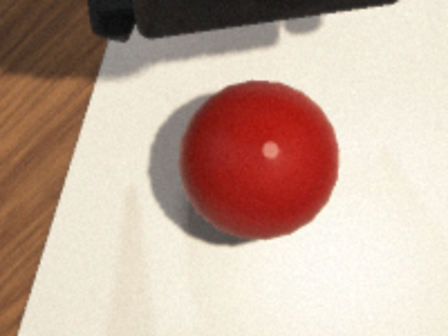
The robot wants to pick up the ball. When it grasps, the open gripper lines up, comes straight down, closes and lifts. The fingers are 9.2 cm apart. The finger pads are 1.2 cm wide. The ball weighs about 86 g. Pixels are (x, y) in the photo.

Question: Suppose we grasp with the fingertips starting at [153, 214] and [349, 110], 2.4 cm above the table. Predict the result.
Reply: It's held firmly, and lifts cleanly.
